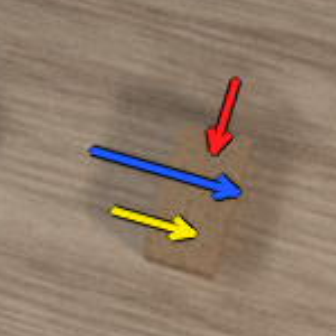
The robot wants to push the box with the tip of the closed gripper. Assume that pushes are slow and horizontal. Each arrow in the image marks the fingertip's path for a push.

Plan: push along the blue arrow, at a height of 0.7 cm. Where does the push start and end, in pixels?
From [93, 150] to [235, 192]

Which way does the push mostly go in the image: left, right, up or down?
right

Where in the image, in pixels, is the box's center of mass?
[198, 202]

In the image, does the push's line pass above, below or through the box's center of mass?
Above it

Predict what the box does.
It slides, and turns clockwise by about 50° (seen from above).
